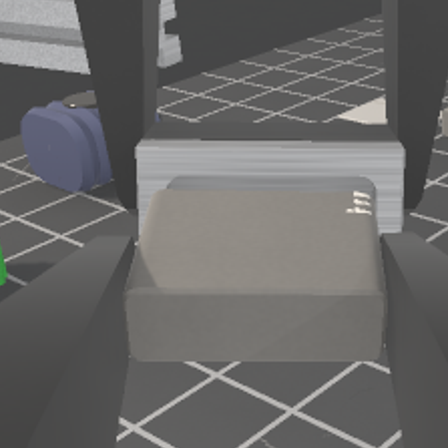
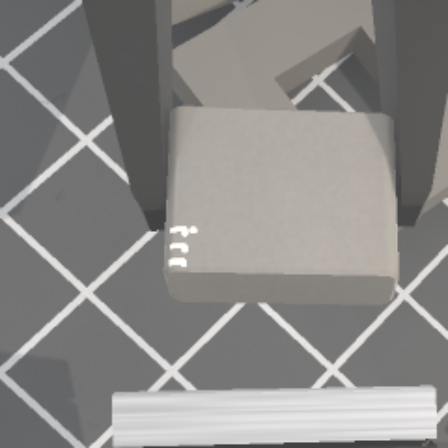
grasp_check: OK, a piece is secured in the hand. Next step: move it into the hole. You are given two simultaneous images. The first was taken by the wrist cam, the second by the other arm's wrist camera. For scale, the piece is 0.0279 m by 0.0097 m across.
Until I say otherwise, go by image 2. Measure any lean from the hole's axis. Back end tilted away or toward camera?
away
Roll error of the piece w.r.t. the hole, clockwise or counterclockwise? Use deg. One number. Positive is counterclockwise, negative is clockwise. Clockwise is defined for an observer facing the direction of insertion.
0
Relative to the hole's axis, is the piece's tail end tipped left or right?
Right
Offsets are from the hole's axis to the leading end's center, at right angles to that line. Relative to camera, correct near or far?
Far
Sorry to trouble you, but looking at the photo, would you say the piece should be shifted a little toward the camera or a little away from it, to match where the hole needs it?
away
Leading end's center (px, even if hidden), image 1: [264, 222]
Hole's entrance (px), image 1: [272, 214]
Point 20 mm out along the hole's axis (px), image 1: [272, 255]
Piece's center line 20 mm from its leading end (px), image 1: [257, 316]
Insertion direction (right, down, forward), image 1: [-0.11, -0.26, 0.96]
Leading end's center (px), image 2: [282, 289]
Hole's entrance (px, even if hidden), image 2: [276, 391]
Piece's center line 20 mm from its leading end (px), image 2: [283, 145]
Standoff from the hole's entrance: 12.4 mm
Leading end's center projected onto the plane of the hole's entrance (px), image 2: [285, 390]
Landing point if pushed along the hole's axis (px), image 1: [265, 200]
